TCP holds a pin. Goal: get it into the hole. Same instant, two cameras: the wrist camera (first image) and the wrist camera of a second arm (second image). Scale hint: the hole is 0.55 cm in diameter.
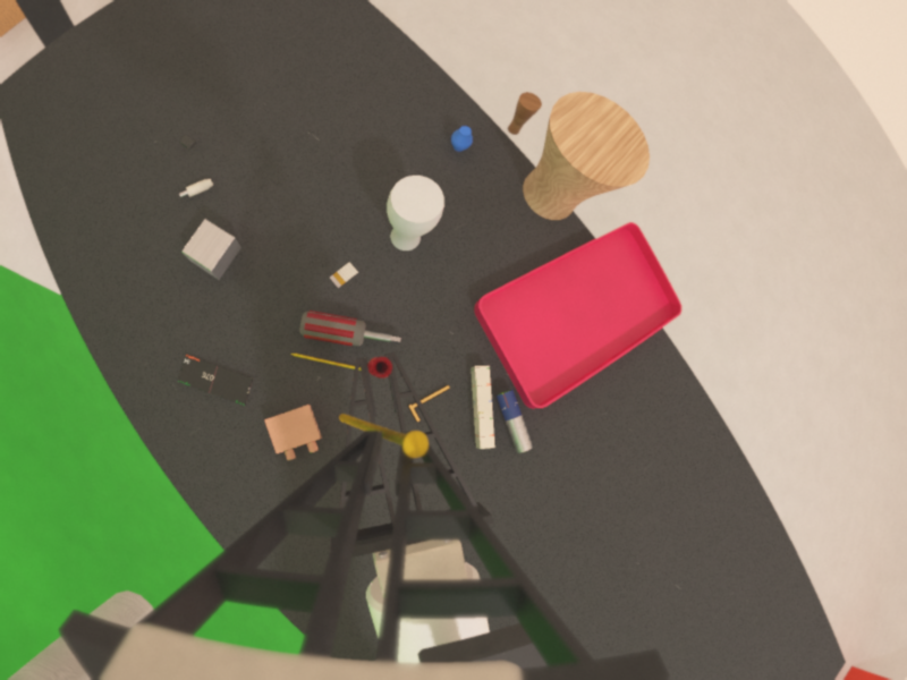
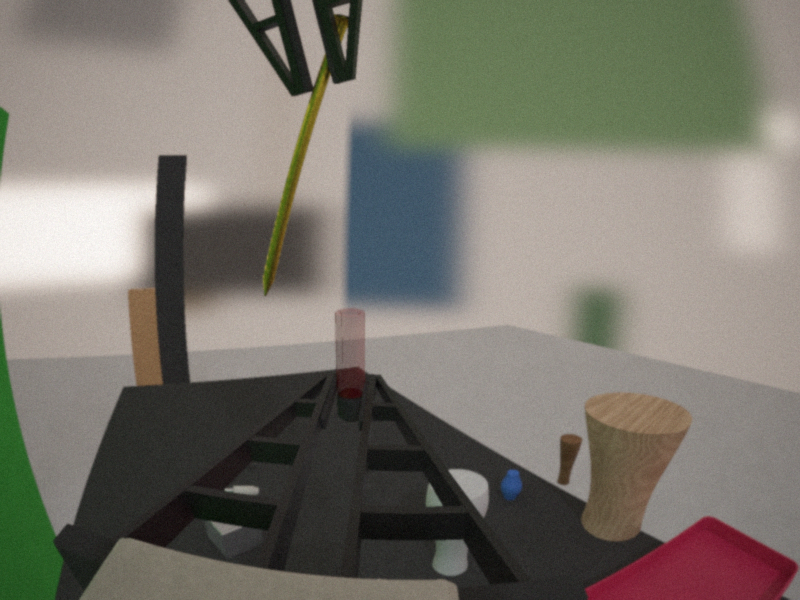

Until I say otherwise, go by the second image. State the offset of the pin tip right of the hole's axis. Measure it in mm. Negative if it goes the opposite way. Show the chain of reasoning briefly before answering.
Tip at (265, 296), hole at (350, 311)
Gap along the axis ≈ 8.5 mm
Pushed straight in, it lands at (266, 324)
Its miss has a component of 84.0 px left
Scale that way ≈ 3.25 px/mm
Offset = 84.0 / 3.25 = 25.8 mm
Answer: -25.8

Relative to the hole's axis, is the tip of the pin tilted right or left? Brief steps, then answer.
Tip at (265, 296)
50 mm back along its center line: (309, 121)
If it were straight, that would be at (265, 118)
The difference has a component of 44.8 px right
At about 3.66 px/mm, that's 44.8 / 3.66 = 12.2 mm
Its back end leans asin(12.2 / 50) = 14° that way, so its tip points left
Answer: left

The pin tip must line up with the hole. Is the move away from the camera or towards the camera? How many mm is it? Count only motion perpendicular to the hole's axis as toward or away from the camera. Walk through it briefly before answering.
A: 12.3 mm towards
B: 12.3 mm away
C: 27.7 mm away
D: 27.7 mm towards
Tip at (265, 296), hole at (350, 311)
Gap along the axis ≈ 8.5 mm
Pushed straight in, it lands at (266, 324)
Its miss has a component of 11.1 px towards the camera
Scale that way ≈ 0.9 px/mm
Offset = 11.1 / 0.9 = 12.3 mm
Answer: B

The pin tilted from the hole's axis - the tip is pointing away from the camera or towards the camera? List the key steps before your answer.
If it were straight, the pin would be seen about 77° from end-on
It's seen about 71° from end-on
Its back end leans 77 - 71 = 6° towards the camera, so its tip points away from the camera
Answer: away

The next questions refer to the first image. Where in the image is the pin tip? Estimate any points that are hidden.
(339, 416)

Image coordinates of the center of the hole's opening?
(381, 367)

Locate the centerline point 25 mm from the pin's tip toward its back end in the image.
(356, 422)

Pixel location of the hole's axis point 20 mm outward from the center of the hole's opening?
(386, 367)

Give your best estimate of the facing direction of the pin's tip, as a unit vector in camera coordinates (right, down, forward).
[-0.48, 0.06, 0.87]

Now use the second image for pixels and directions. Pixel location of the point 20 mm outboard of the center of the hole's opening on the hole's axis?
(350, 249)

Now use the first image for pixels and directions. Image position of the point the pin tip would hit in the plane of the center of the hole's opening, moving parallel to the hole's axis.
(339, 414)

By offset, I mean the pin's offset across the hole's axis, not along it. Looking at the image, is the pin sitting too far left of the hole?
Yes

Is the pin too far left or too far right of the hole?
left
